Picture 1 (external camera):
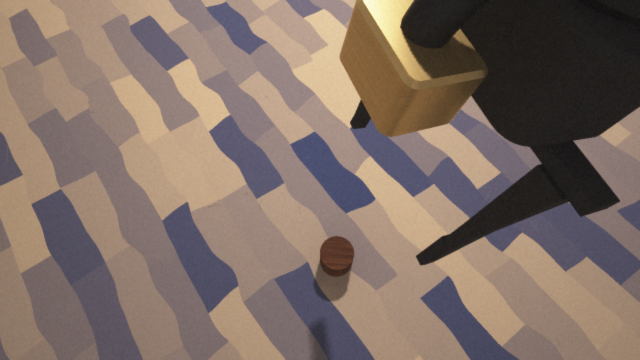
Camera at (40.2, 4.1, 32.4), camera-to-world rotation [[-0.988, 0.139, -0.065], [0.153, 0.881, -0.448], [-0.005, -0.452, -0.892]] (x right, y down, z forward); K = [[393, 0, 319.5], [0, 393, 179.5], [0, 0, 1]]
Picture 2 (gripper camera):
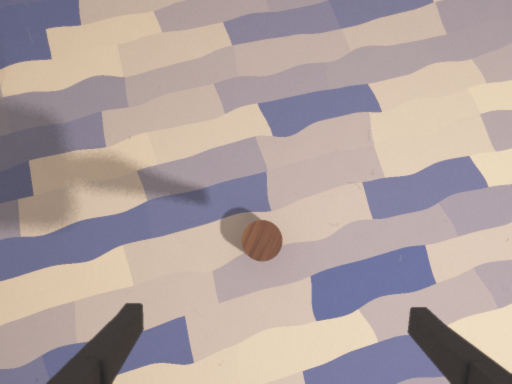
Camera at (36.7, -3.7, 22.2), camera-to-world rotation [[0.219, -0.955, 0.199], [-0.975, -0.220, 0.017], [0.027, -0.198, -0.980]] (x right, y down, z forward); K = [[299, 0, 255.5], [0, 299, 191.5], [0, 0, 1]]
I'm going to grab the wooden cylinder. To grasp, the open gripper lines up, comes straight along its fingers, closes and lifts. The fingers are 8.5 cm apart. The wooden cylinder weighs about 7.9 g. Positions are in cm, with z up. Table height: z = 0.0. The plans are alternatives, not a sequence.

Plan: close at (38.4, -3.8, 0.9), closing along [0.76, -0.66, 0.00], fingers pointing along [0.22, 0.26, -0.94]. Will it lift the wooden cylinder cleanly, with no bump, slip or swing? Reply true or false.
true

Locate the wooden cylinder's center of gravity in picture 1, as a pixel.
(336, 256)

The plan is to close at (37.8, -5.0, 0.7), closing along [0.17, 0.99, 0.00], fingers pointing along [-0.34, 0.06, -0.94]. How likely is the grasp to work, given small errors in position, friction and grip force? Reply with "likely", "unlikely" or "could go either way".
likely

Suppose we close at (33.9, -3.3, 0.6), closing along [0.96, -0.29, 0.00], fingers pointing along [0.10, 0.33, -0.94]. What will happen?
A finger hits the wooden cylinder on the way in.

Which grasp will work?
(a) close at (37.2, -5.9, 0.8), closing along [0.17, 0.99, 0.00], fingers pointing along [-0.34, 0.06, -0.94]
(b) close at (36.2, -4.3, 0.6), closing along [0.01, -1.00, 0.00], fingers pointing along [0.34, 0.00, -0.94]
(a)

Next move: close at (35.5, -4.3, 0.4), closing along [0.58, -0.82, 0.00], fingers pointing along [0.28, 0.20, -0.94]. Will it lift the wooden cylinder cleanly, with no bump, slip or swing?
No.

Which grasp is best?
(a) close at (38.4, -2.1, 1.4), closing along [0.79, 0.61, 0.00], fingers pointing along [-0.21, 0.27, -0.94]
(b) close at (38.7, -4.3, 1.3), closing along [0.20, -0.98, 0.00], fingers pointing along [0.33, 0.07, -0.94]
(b)

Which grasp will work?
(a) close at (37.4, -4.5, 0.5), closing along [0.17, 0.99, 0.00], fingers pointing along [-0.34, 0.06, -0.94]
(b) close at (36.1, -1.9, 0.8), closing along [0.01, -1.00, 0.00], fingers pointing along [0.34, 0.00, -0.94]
(a)

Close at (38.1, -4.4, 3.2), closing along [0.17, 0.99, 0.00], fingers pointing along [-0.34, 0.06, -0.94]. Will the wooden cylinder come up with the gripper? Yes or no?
No

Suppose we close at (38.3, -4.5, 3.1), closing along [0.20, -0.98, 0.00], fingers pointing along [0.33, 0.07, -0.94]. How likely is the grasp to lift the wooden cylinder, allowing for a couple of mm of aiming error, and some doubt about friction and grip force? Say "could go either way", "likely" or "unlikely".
unlikely
